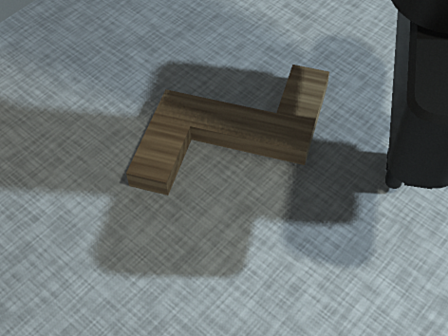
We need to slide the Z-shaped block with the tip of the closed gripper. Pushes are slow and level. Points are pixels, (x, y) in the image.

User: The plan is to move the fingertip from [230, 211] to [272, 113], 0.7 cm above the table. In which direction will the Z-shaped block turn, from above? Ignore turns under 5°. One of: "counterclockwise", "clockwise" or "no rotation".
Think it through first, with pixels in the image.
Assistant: In the image, it goes mostly up.
The center of mass is at [233, 126].
The push's line passes right of the center of mass.
Pushing up, right of the center of mass, turns it counterclockwise.
Answer: counterclockwise
